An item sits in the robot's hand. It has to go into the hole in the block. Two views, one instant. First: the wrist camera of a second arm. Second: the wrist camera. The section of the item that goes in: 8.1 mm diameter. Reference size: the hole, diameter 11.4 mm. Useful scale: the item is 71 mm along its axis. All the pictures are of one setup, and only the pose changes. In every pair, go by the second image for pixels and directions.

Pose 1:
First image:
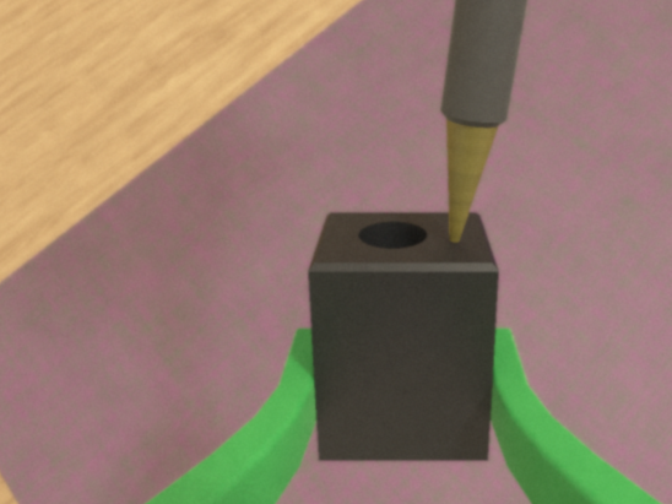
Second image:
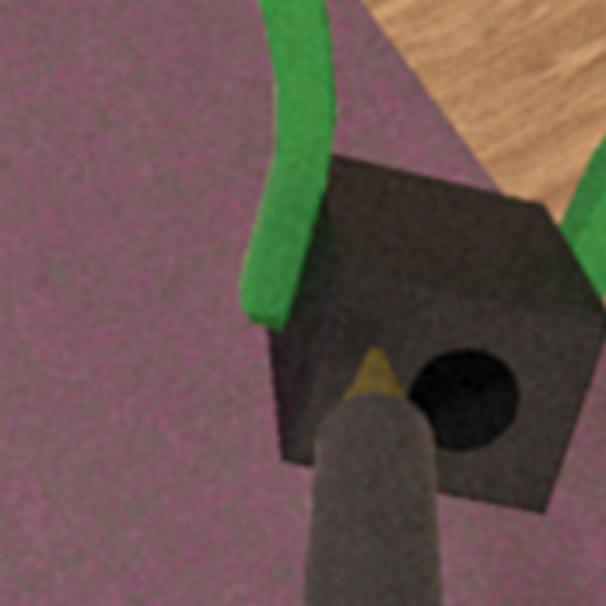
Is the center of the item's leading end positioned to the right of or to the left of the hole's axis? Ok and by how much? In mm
7.0 mm left

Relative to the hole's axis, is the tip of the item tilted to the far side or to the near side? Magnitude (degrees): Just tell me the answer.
4° to the far side

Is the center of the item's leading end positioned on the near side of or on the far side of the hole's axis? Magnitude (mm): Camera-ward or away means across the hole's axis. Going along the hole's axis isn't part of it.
7.6 mm to the near side
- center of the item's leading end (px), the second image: (375, 355)
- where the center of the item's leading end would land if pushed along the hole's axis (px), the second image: (375, 354)

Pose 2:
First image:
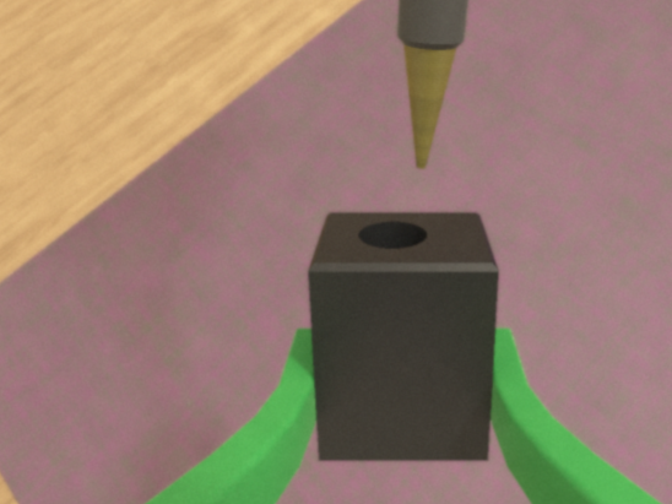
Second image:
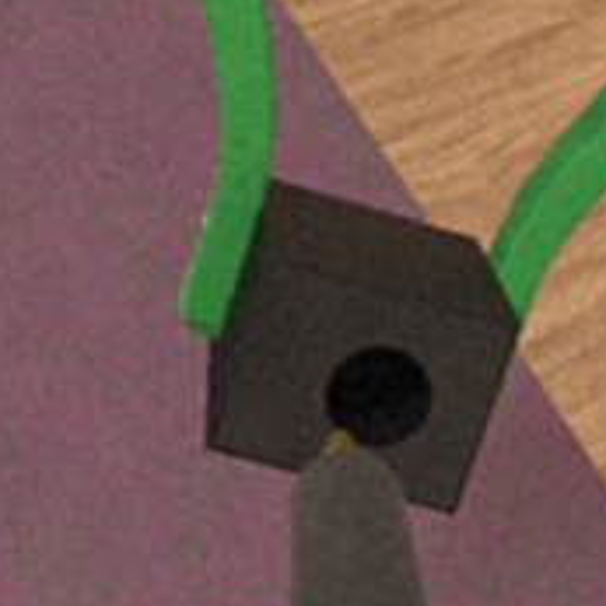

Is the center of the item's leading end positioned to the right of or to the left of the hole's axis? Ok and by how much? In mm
4.7 mm left

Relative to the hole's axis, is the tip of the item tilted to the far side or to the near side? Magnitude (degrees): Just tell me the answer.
6° to the far side

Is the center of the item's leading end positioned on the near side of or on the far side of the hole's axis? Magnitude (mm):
0.9 mm to the near side
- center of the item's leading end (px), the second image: (339, 438)
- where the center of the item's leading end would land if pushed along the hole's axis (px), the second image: (333, 398)

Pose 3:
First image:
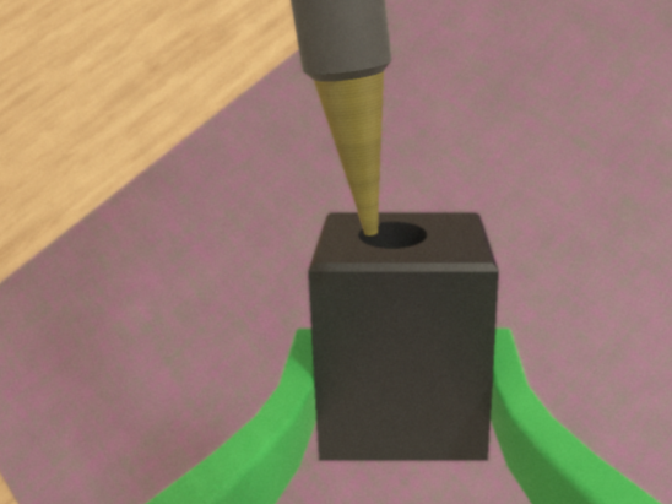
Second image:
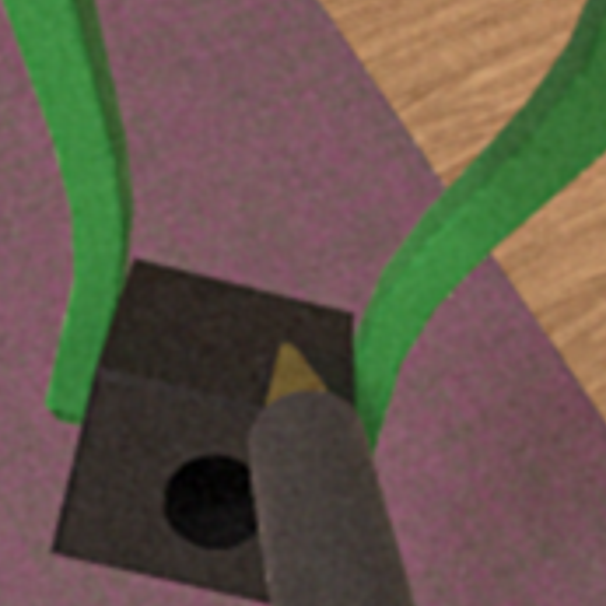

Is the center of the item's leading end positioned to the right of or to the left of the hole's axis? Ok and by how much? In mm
5.4 mm right

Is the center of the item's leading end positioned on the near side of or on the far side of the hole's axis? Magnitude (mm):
22.2 mm to the near side
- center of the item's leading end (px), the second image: (287, 351)
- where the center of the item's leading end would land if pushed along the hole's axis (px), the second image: (290, 314)

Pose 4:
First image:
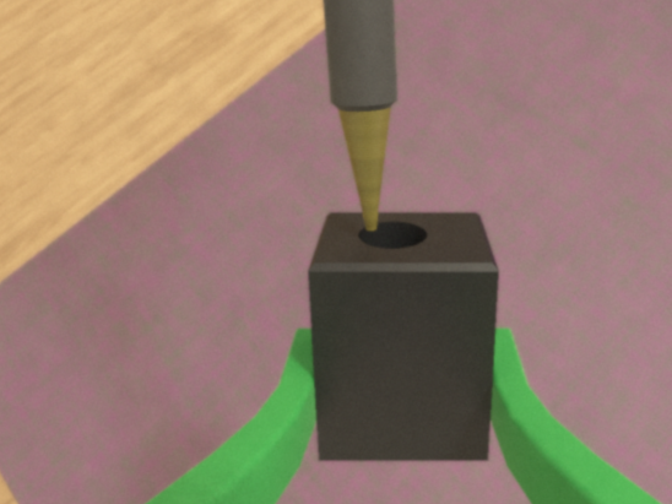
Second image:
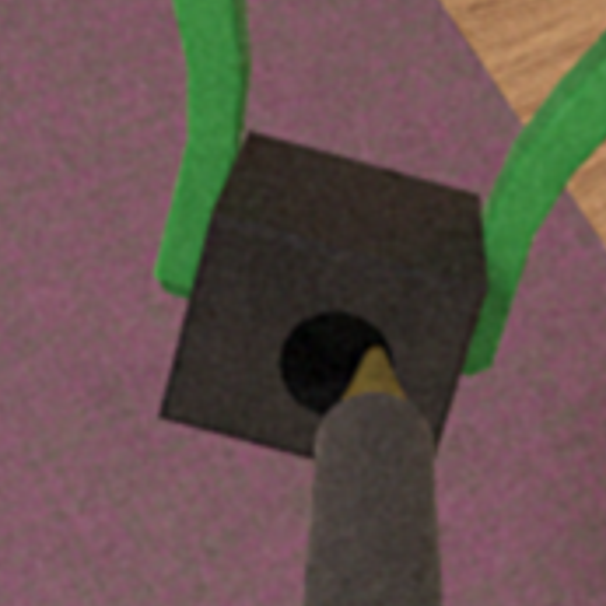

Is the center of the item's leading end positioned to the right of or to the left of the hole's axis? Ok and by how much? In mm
3.8 mm right

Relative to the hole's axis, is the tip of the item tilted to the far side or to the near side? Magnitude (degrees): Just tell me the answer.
1° to the near side

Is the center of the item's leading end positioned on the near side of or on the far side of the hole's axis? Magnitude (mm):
2.3 mm to the near side
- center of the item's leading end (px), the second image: (375, 355)
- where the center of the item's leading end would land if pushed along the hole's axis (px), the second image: (376, 347)

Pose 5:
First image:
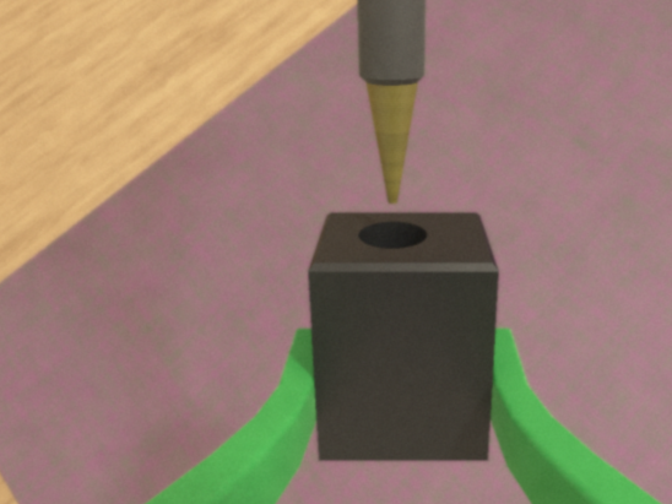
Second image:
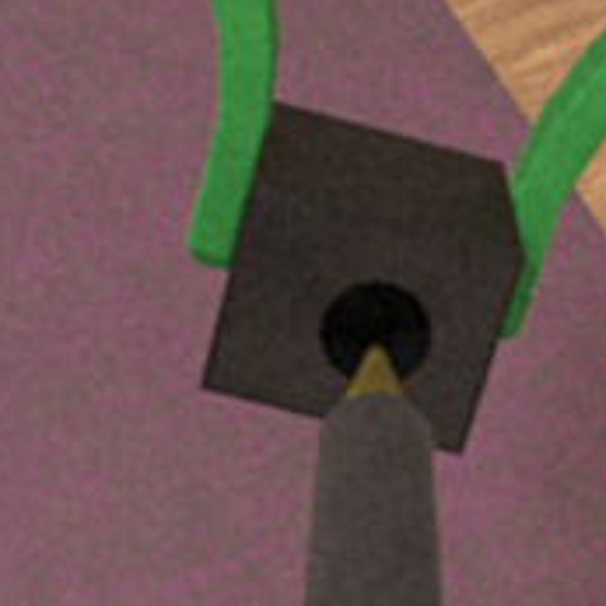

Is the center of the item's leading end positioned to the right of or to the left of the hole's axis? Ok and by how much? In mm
0.0 mm

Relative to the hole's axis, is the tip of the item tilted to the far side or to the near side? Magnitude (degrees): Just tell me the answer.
0°

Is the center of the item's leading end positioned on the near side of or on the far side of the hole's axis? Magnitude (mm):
0.0 mm
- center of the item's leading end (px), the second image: (375, 355)
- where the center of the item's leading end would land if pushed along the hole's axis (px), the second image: (376, 334)
